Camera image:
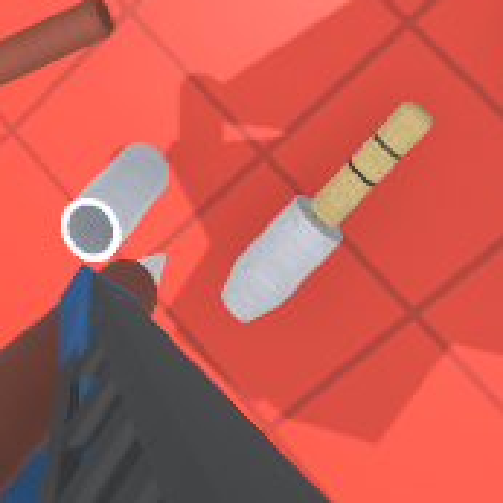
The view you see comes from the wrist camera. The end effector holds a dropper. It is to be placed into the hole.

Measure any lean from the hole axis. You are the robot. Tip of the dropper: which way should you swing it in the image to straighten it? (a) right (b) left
a
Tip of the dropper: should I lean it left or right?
Right.
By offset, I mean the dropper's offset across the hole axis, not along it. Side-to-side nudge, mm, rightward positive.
-15.4 mm
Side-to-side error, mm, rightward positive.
15.4 mm
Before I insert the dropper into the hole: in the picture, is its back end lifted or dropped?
Lifted
